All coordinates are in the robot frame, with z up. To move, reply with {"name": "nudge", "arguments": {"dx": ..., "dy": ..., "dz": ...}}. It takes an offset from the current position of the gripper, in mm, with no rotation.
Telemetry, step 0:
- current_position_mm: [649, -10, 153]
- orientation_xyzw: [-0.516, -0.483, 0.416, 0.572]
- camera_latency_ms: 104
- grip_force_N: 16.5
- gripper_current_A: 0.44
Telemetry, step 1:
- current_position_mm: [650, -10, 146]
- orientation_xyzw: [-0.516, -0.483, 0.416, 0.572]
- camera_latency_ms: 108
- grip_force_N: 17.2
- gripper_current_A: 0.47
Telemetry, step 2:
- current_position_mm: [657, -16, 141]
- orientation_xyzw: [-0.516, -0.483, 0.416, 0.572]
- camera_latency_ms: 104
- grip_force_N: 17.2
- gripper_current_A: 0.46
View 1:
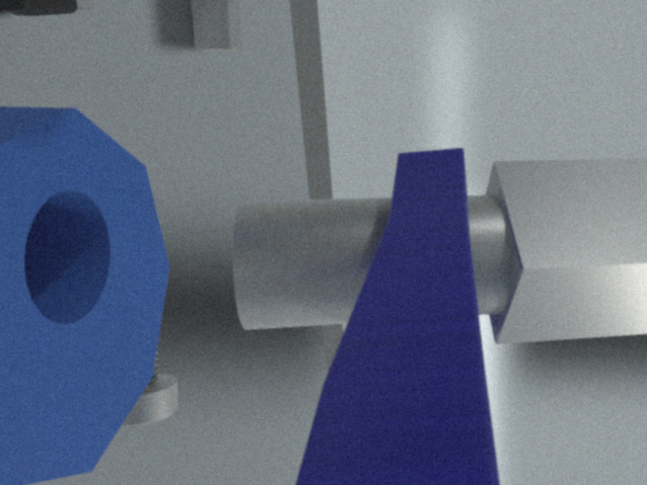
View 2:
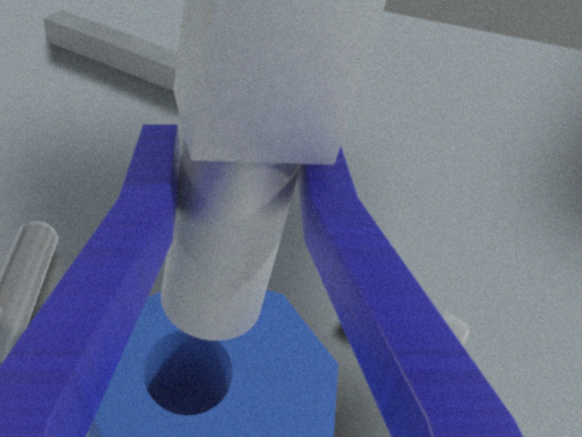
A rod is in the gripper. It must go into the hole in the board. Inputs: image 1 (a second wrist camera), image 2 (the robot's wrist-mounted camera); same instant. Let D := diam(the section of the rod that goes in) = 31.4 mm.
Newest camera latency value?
104 ms
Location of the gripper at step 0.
[649, -10, 153]
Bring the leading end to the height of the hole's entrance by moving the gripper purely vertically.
{"name": "nudge", "arguments": {"dx": 0, "dy": 0, "dz": -39}}
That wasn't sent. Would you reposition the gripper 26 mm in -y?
{"name": "nudge", "arguments": {"dx": 0, "dy": -26, "dz": 0}}
